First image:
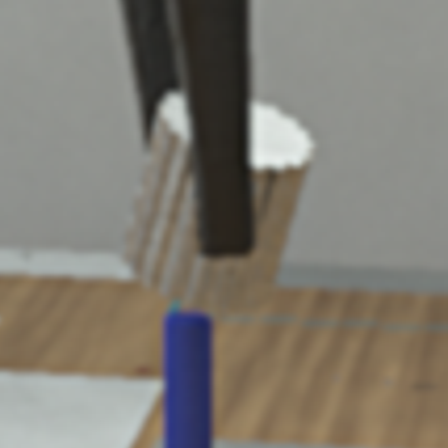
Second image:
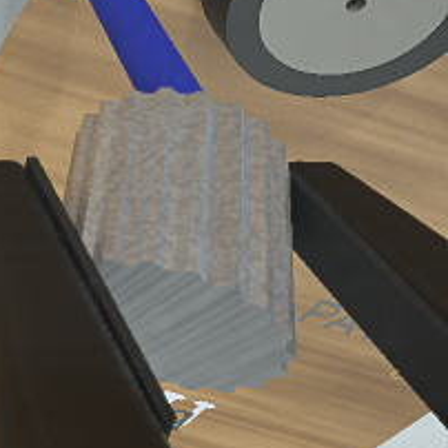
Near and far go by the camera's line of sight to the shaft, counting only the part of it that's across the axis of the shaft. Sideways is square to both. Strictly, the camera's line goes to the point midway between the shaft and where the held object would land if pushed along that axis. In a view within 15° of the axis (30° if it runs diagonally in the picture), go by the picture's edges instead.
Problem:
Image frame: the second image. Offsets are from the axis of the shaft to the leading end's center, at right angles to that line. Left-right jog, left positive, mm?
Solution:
-2.8 mm
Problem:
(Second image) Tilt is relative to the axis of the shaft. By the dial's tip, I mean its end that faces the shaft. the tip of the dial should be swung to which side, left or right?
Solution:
left
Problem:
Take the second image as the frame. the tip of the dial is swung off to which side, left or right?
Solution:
right
